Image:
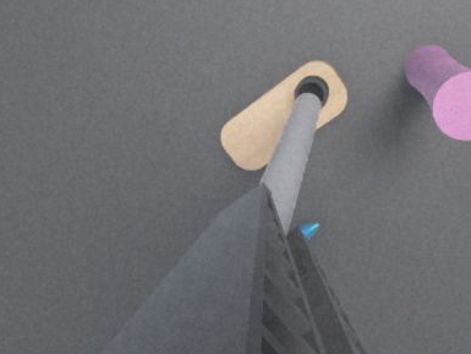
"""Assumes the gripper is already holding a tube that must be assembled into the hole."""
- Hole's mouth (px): [310, 95]
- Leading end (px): [307, 106]
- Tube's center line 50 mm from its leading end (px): [292, 149]
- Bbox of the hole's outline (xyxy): [298, 83, 323, 108]
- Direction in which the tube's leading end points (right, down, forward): [0.18, -0.44, 0.88]
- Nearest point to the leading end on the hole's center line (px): [305, 107]
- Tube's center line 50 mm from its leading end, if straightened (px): [295, 132]
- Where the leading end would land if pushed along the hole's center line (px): [313, 95]
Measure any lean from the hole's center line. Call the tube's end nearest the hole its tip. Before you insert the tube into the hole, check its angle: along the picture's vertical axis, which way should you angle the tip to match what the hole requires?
Down
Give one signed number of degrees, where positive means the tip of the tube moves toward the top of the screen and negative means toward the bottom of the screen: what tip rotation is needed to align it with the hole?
-7
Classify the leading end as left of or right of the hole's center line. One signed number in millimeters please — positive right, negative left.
1
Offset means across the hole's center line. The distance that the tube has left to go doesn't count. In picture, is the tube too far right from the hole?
Yes
